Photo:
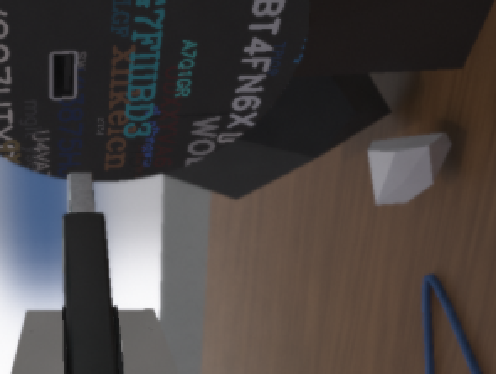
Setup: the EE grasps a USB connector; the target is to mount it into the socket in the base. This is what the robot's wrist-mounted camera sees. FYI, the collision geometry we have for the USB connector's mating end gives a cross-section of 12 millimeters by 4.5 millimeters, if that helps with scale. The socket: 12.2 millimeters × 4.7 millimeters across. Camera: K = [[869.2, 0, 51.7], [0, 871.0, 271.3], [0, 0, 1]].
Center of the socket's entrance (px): [63, 75]
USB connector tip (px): [80, 194]
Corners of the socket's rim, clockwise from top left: [52, 54], [74, 53], [73, 96], [52, 97]
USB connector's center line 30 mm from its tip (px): [87, 320]
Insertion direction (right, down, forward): [-0.07, -0.79, 0.61]
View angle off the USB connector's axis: 45.1°
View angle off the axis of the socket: 39.9°
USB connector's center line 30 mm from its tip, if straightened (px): [96, 323]
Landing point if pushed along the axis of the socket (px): [63, 64]
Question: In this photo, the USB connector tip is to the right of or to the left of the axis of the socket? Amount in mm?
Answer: Right, 0.4 mm
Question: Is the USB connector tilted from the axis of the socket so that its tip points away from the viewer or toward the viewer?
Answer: Away
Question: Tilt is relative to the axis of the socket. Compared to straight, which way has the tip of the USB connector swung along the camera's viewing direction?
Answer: Away from the camera
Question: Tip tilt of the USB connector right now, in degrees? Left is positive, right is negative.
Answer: -2.5°
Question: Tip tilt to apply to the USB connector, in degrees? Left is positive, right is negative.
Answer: +2.5°
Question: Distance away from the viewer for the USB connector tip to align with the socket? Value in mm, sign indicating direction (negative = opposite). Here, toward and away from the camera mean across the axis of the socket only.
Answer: 3.3
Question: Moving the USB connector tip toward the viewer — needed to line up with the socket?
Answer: No
